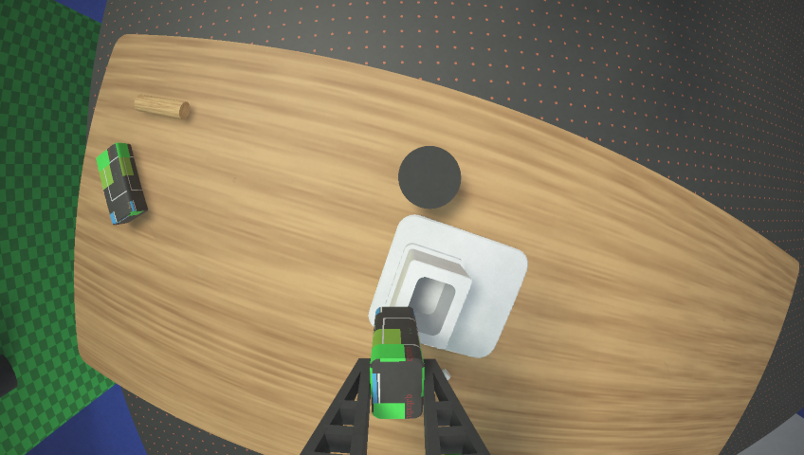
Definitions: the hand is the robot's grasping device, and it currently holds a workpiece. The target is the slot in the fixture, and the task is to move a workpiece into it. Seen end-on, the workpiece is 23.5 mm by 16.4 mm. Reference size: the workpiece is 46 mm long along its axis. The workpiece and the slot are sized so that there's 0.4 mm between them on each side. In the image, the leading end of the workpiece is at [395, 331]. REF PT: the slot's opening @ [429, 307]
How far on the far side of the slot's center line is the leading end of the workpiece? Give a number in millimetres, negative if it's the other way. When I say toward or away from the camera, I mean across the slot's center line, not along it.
9.1

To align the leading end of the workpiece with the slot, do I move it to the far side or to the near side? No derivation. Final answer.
near side

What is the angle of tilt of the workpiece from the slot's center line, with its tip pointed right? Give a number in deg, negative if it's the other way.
-1.5

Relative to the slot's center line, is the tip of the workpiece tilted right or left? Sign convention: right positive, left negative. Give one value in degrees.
-1.5

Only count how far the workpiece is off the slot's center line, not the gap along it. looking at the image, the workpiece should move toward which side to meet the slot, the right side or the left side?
the right side

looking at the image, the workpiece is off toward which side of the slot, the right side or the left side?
the left side

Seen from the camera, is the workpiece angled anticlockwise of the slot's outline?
Yes

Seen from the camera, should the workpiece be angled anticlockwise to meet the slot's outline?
No

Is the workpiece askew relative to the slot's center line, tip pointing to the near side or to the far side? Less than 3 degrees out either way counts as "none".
none
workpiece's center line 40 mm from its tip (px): [396, 381]
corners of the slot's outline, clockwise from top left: [419, 274], [458, 286], [438, 337], [400, 326]
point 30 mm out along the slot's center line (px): [436, 335]
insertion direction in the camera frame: [-0.01, -0.11, 0.99]
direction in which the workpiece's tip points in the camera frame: [-0.03, -0.13, 0.99]
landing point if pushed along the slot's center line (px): [395, 329]
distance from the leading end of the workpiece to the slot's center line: 17.9 mm
